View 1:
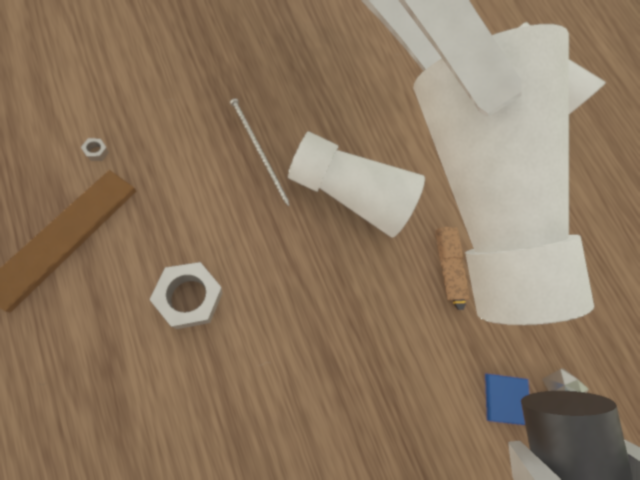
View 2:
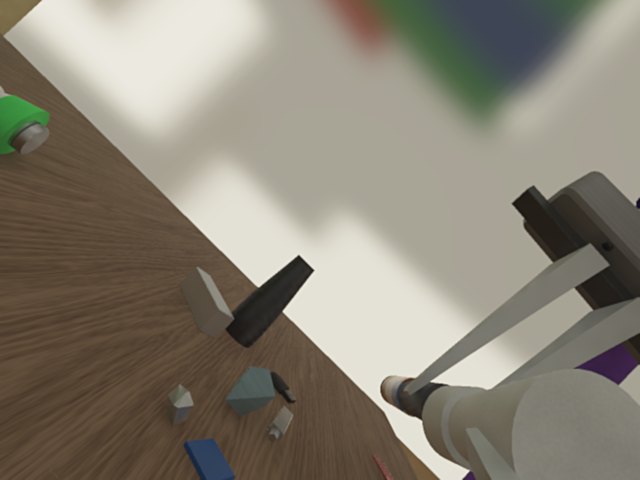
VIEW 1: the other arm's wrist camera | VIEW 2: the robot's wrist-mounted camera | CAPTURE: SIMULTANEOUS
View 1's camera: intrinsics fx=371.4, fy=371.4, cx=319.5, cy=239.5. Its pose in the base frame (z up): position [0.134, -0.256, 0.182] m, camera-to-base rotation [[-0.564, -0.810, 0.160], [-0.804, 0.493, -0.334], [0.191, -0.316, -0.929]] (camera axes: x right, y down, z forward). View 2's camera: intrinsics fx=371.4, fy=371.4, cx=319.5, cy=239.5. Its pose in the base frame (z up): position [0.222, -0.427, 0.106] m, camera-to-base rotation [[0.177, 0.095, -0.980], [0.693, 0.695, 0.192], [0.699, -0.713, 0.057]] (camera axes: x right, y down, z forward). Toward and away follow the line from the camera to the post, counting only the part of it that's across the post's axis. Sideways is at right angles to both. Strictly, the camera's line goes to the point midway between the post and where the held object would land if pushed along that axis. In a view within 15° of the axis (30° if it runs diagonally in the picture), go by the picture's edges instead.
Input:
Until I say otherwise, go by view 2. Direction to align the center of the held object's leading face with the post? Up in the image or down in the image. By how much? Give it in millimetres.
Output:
up, 3.8 mm
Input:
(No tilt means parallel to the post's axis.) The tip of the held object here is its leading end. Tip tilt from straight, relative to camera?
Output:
8° toward the camera.
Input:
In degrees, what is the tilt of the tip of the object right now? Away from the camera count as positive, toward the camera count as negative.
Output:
-8°
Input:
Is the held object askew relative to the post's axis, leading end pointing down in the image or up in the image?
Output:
down
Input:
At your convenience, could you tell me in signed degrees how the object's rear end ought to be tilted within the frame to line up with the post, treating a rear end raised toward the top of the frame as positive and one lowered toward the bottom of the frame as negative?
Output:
-4°
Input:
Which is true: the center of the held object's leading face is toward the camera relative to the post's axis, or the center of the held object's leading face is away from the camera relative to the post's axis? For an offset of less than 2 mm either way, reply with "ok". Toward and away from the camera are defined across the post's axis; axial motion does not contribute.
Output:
ok
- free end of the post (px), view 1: [565, 401]
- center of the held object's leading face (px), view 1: [531, 310]
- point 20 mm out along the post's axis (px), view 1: [548, 314]
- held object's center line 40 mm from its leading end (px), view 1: [501, 152]
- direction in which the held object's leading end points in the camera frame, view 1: [0.19, 0.98, 0.00]
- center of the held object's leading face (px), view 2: [455, 422]
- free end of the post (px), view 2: [443, 407]
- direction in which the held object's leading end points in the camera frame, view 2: [-0.12, 0.34, 0.93]
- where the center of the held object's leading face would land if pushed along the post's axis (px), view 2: [439, 415]
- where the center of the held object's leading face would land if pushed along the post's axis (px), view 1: [549, 398]
